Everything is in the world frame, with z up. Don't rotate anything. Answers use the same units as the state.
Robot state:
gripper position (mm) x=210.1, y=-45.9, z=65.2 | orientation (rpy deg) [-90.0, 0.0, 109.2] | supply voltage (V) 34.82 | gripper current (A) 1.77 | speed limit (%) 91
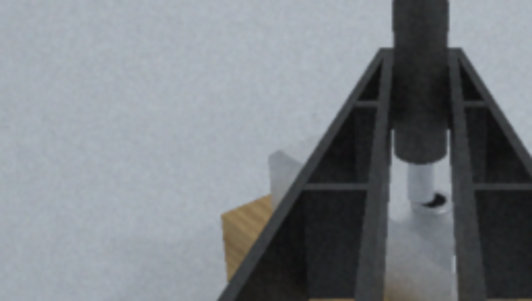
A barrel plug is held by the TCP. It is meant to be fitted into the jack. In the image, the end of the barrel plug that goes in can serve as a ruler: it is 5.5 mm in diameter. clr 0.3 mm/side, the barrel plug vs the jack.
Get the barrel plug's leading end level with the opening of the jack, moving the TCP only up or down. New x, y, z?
x=210.1, y=-45.9, z=63.6
